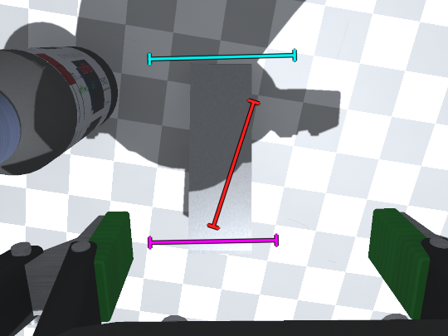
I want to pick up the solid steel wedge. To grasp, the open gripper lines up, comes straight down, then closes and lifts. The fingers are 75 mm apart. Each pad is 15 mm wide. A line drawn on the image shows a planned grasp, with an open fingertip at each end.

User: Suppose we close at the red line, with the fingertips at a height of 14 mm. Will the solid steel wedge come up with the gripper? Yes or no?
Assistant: No
